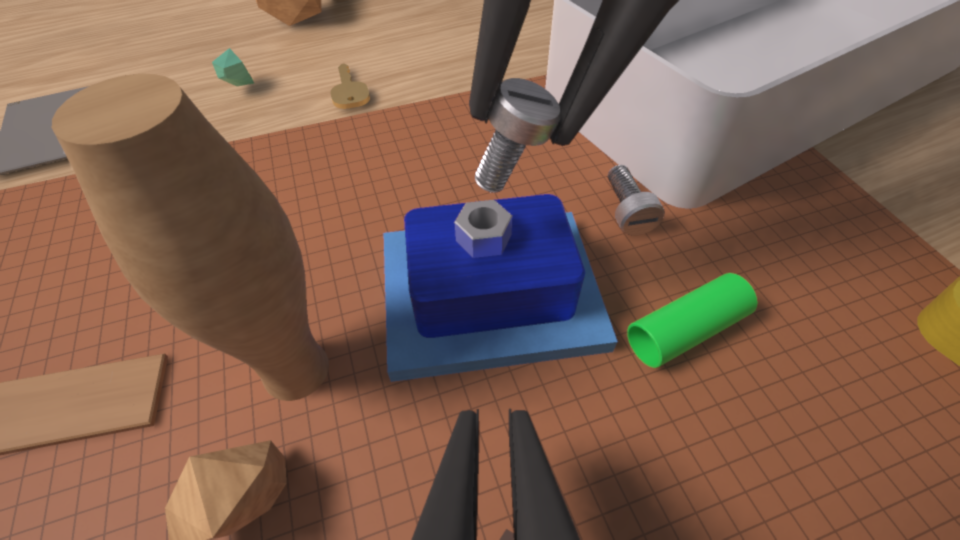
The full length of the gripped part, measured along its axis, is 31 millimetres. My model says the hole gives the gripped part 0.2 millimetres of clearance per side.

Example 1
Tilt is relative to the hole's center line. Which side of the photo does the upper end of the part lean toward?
The right.
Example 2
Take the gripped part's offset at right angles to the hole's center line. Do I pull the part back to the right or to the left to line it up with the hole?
left
